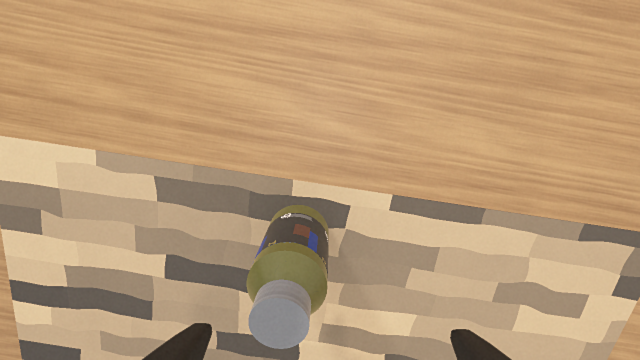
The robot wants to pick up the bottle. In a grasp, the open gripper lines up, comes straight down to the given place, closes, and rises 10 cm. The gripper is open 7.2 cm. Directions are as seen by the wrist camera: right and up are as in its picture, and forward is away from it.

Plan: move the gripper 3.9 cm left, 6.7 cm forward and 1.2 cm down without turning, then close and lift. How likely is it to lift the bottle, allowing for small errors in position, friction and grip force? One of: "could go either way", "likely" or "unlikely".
could go either way

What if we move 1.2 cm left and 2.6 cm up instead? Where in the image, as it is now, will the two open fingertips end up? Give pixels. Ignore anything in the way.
[173, 245] and [411, 248]
